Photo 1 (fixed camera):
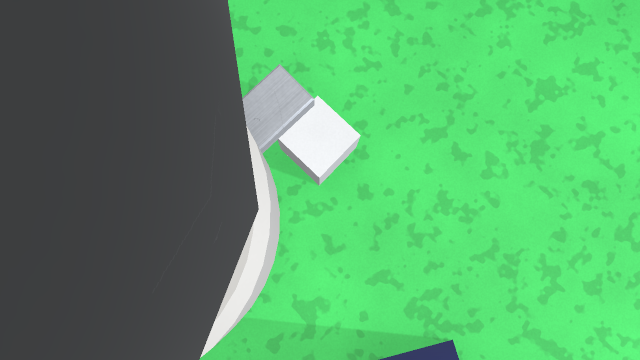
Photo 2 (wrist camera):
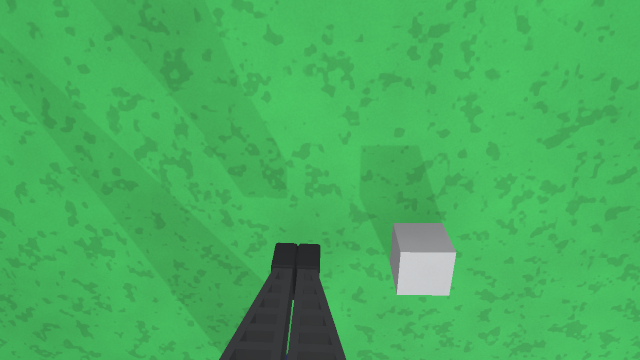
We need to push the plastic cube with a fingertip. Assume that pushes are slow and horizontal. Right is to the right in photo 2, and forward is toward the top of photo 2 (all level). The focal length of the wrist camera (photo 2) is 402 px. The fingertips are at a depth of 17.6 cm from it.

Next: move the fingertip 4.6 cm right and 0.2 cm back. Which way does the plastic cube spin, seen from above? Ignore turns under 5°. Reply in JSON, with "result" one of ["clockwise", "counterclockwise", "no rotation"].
{"result": "no rotation"}

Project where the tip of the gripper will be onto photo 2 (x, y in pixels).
(404, 266)
